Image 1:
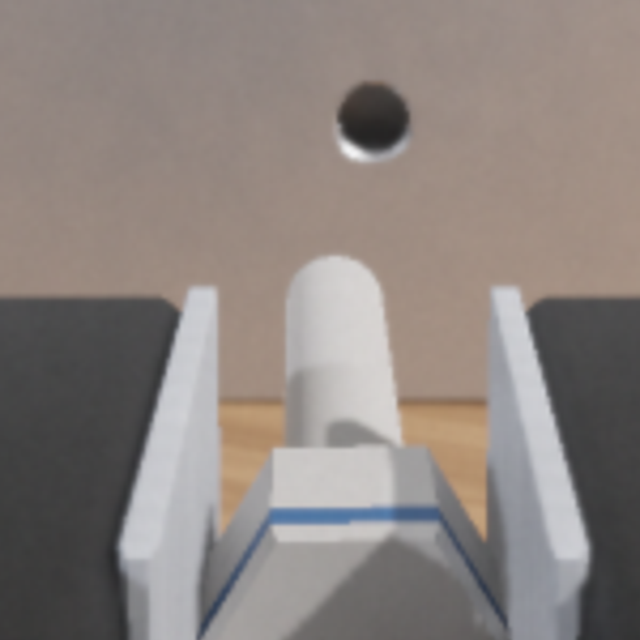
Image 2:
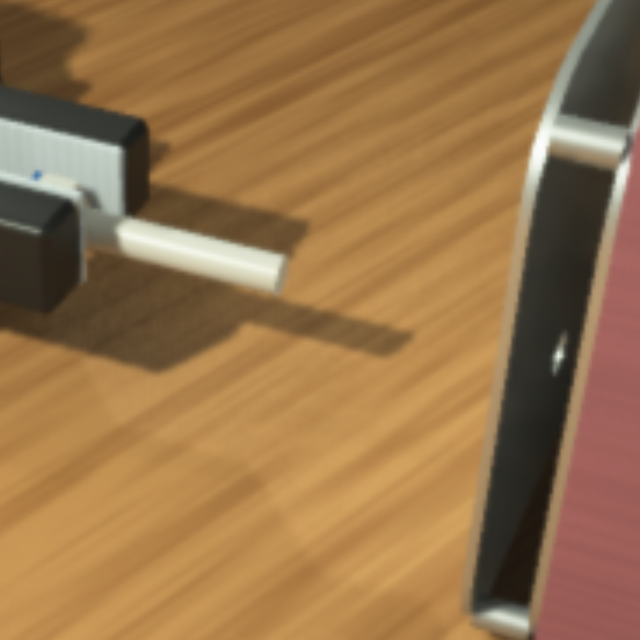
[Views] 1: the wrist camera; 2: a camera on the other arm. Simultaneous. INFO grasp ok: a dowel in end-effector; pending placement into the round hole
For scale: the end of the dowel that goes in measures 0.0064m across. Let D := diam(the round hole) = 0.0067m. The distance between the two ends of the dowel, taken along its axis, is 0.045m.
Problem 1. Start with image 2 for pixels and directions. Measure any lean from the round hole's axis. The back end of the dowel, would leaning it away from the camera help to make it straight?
Yes
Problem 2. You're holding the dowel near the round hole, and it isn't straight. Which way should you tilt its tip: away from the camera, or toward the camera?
toward
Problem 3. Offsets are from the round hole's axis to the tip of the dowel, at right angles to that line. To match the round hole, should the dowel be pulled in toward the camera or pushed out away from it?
Pulled in
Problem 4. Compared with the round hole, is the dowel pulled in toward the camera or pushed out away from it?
Pushed out
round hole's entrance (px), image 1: (373, 121)
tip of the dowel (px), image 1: (334, 302)
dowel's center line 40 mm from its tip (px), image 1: (352, 598)
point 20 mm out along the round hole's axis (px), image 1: (376, 182)
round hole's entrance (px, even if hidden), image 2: (549, 351)
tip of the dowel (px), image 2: (281, 275)
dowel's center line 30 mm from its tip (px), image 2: (110, 233)
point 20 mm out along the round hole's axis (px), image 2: (424, 319)
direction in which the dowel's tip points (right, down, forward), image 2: [0.94, 0.26, -0.23]
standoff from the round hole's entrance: 45 mm
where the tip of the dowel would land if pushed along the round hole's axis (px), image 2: (553, 345)
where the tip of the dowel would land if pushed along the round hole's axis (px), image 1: (339, 132)
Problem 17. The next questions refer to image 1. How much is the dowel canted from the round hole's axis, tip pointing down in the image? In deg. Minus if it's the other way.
1.1
